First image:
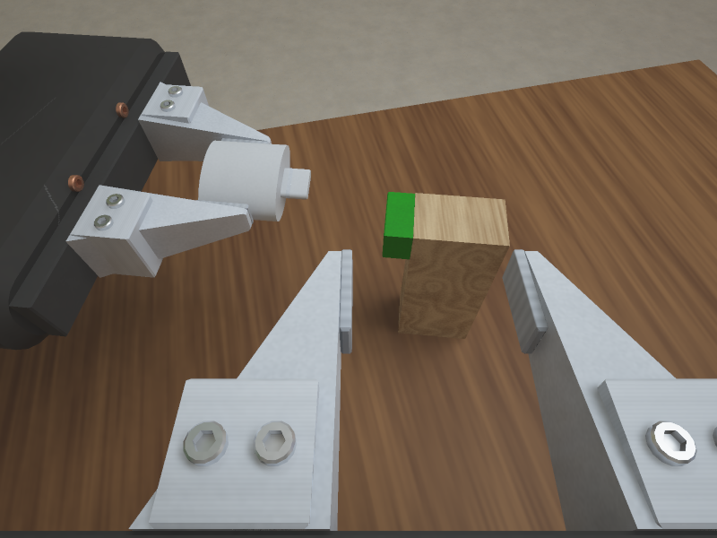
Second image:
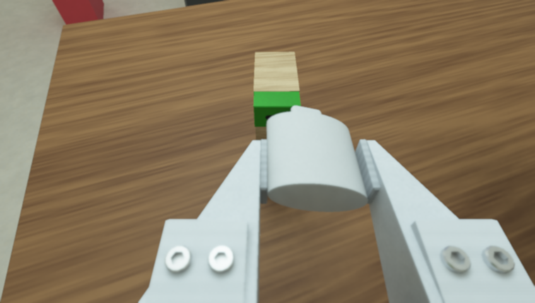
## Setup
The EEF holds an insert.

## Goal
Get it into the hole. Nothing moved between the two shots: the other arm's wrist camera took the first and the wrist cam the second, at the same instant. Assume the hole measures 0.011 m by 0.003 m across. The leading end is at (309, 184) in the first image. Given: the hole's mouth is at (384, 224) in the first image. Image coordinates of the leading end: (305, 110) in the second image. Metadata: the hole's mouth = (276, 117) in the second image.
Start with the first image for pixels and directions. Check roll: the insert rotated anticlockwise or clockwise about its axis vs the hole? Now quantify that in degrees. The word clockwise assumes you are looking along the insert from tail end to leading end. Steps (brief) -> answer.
Across its leading end, its midline runs from (307, 198) to (310, 171)
Matched to the hole, that would run from (306, 195) to (311, 173)
So it's rolled about 15° clockwise
=> clockwise, 15 degrees
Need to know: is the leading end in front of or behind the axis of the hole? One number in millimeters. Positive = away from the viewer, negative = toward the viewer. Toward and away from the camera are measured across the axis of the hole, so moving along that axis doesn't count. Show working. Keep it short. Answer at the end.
The first image: leading end at (309, 184), hole at (384, 224)
The second image: leading end at (305, 110), hole at (276, 117)
Let g be the gap along the axis, d the offset away from the first image's camera, and s the offset downward in the first image
s ≈ -12.0 mm
In the first image it looks 26.0 mm out along the axis: 1.0 g - 0.01 d = 26.0
In the second image it looks 9.9 mm across the axis (right is positive): -0.7 d + 0.72 s = 9.9
Solving: g = 25.7 mm, d = -26.5 mm
=> -26.5
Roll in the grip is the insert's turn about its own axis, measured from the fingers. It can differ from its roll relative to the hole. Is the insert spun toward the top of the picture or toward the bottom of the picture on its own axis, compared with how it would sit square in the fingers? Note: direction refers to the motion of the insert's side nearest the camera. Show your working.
Across its leading end, its midline runs from (307, 198) to (310, 171)
Square in the fingers, that would run from (306, 195) to (311, 173)
So it's rolled about 15° toward the bottom of the picture
=> down
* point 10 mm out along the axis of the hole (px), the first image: (359, 222)
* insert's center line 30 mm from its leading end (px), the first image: (220, 178)
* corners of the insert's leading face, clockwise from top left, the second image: (293, 104), (321, 110), (318, 116), (290, 110)
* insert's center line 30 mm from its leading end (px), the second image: (317, 187)
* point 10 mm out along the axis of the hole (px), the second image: (277, 132)
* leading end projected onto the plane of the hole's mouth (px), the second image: (299, 66)
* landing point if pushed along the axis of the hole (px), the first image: (386, 190)
